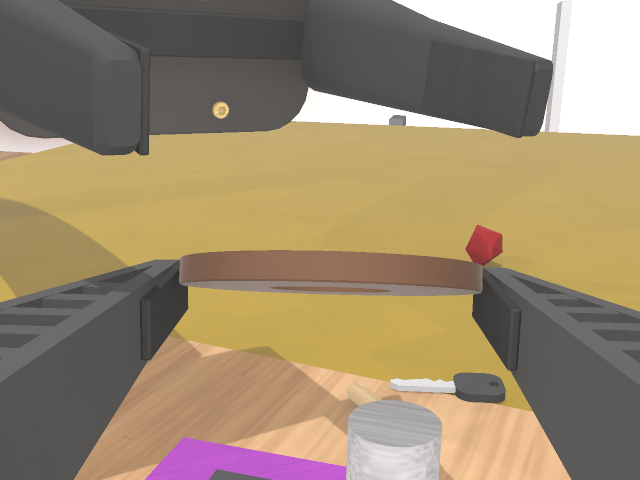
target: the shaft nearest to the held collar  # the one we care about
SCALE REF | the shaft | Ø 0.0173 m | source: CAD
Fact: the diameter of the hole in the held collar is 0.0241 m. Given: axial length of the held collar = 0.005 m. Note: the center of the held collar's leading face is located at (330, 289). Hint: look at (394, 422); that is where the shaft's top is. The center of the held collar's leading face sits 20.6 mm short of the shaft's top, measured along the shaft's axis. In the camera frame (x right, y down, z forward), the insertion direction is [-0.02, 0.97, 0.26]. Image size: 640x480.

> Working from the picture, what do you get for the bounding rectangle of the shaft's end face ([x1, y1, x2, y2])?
[348, 400, 442, 447]
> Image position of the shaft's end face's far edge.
(393, 400)
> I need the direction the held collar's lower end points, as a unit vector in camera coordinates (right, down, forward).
[-0.03, 0.99, -0.11]
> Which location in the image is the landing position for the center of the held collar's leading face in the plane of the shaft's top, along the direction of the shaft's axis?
(327, 385)
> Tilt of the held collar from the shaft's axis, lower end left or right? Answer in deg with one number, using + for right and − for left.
1
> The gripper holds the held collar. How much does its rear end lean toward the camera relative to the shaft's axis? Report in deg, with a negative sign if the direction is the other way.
-21
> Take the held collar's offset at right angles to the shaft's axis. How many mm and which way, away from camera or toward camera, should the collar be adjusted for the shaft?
13.5 mm toward the camera.
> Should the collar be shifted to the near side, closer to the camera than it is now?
Yes
